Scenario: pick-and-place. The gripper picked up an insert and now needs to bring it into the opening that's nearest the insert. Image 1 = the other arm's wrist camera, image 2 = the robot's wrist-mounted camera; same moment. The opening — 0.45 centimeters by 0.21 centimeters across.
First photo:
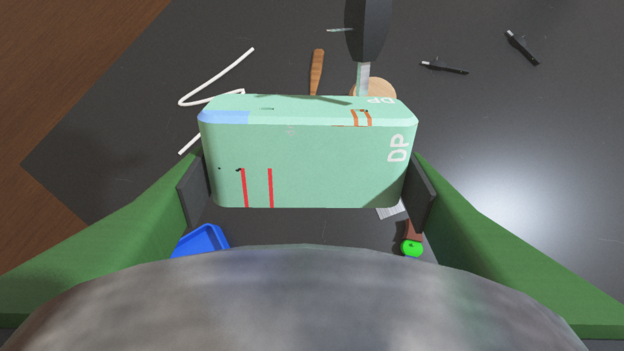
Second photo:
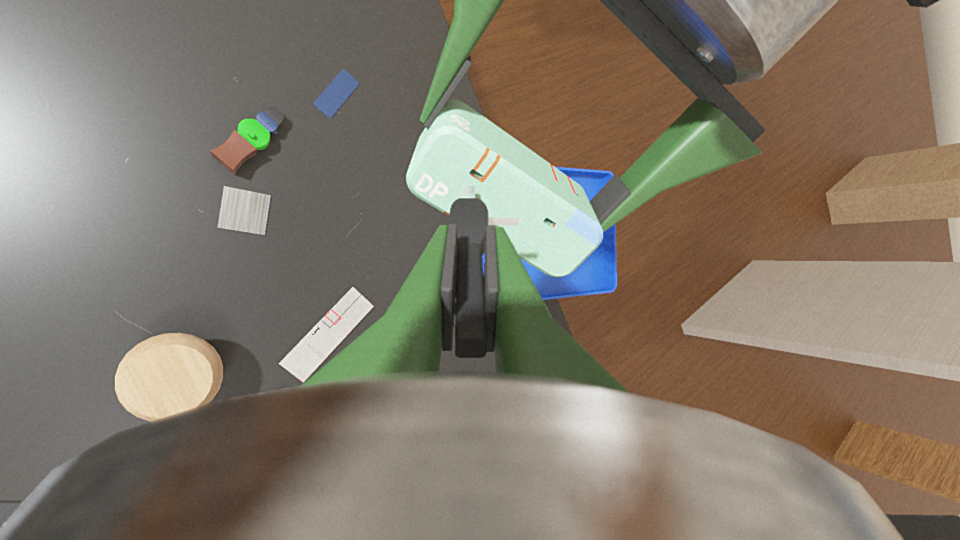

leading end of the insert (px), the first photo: (361, 95)
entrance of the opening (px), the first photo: (360, 110)
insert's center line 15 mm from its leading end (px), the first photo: (365, 44)
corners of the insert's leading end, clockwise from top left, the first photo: (355, 95), (364, 93), (367, 94), (358, 96)
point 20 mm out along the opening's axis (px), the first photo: (369, 41)
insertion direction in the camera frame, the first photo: [-0.03, 0.85, 0.53]
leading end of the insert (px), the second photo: (468, 188)
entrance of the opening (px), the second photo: (476, 174)
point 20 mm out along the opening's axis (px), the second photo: (475, 203)
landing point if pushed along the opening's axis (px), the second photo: (468, 183)
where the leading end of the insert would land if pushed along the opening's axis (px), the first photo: (360, 106)
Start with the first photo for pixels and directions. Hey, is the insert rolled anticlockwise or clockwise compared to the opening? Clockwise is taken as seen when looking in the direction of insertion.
anticlockwise
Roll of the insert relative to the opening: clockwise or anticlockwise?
anticlockwise
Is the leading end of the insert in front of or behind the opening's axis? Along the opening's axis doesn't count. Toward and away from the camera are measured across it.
behind
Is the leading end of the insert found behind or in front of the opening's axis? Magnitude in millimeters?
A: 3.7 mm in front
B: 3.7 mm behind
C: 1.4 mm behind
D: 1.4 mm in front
B
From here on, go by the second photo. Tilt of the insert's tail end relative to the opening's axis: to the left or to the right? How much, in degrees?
2° right
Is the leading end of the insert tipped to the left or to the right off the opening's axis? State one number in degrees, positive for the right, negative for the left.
-2
